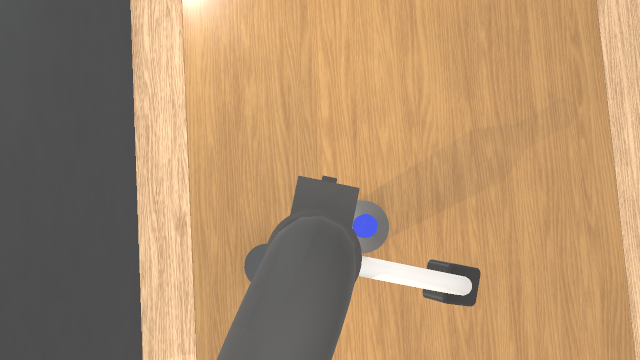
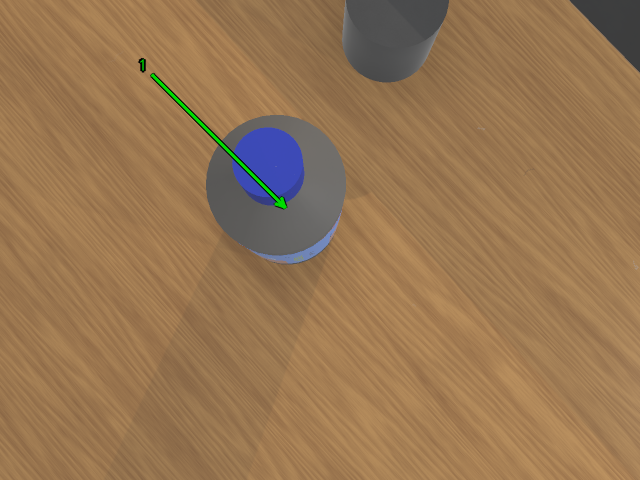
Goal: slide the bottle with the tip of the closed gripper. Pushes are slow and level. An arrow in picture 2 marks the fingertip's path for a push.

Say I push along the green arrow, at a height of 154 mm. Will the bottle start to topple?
Yes
